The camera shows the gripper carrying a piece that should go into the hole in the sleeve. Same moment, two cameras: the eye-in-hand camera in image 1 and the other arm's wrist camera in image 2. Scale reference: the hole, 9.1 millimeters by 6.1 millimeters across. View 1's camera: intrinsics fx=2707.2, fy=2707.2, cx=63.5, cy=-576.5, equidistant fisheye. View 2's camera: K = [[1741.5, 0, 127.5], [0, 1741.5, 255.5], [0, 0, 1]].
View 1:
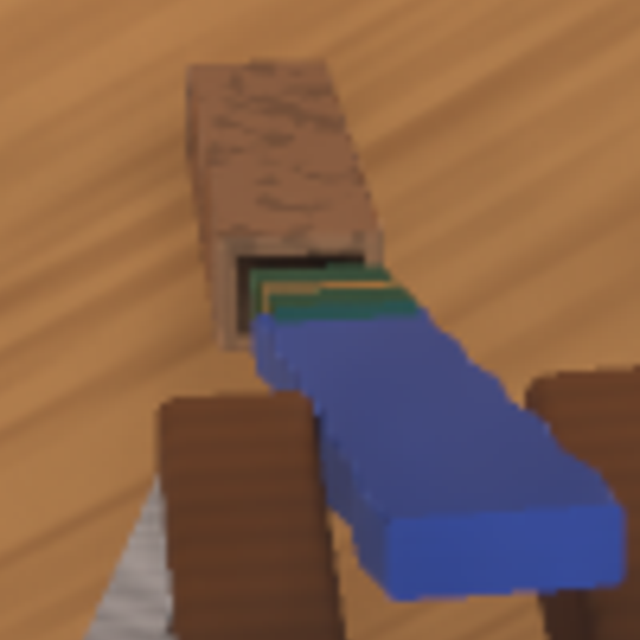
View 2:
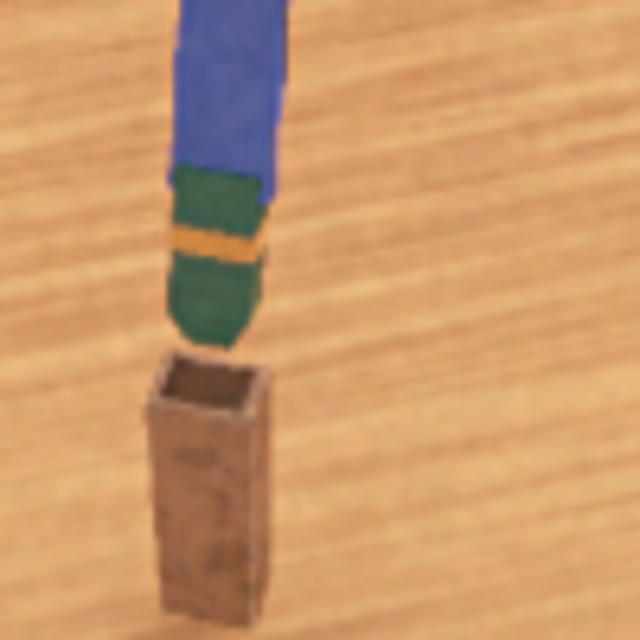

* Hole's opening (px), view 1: (300, 294)
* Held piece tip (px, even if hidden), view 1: (310, 300)
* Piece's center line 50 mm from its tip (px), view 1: (421, 445)
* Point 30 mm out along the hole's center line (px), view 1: (349, 495)
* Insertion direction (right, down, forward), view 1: [-0.01, -0.09, 1.00]
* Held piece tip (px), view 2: (211, 339)
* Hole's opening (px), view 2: (207, 384)
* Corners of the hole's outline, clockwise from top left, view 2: (173, 355), (256, 371), (242, 413), (157, 397)
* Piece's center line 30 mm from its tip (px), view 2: (229, 73)
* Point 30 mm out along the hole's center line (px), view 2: (198, 170)
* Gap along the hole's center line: 5 mm
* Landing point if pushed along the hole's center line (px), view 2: (213, 372)
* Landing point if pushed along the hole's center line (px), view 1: (302, 271)
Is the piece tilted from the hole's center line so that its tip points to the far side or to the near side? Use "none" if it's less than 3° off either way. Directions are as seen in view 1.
Far side
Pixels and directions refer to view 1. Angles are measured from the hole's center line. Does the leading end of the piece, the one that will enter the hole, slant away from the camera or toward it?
away
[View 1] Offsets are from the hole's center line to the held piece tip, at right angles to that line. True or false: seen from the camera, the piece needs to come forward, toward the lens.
False
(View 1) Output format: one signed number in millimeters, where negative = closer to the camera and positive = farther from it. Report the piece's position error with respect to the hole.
-2
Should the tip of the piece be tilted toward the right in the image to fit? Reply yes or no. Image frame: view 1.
yes
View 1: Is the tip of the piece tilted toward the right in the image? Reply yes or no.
no
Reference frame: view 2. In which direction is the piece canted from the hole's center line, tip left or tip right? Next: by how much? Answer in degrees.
Left, 5.2°
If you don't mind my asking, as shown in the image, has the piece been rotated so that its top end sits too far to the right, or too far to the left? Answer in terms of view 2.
Its top end sits 5.2° too far to the right.
